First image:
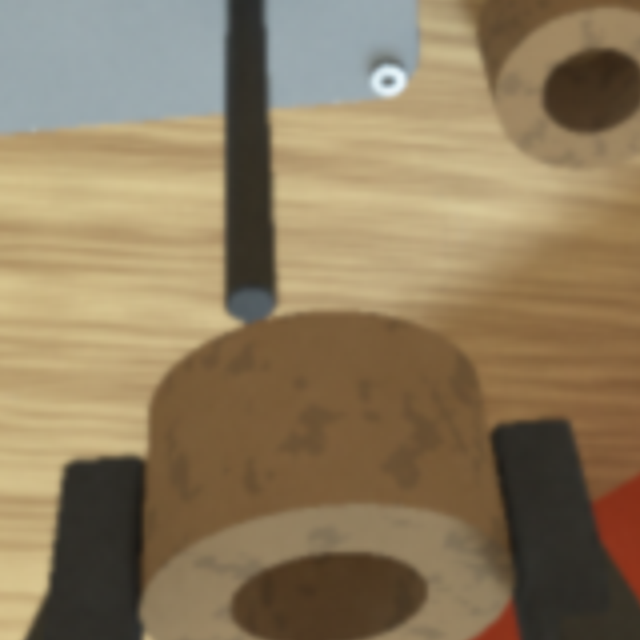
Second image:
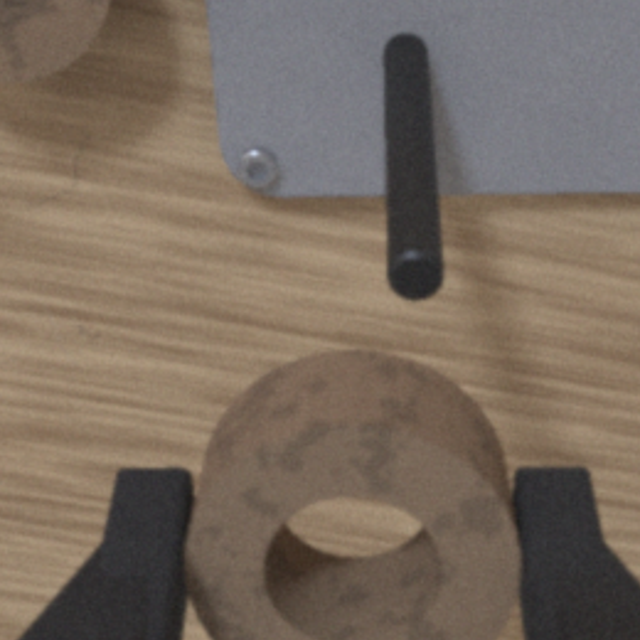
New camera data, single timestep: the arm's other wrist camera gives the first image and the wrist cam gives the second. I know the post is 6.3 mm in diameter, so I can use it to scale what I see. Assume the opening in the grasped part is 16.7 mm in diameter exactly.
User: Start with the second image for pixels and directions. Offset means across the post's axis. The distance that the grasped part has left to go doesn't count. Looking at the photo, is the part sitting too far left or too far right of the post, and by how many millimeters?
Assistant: Too far left, 6.7 mm
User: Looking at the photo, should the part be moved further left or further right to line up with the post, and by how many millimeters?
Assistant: Further right, 6.7 mm
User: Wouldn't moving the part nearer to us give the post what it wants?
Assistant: Yes
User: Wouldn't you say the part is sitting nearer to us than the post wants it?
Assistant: No
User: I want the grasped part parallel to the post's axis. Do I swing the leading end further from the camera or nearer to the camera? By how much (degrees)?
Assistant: Nearer, 9.4°
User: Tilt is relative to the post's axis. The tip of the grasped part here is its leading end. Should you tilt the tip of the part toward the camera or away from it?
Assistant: toward
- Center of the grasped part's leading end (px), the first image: (315, 406)
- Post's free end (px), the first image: (250, 306)
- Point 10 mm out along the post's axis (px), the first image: (252, 386)
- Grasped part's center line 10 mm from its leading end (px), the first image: (323, 524)
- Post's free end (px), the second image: (416, 278)
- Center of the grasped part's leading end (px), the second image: (354, 488)
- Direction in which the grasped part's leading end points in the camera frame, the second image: [0.01, -0.55, 0.84]
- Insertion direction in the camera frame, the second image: [0.00, -0.68, 0.73]
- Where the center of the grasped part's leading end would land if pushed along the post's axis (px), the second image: (356, 366)
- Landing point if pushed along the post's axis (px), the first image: (303, 224)
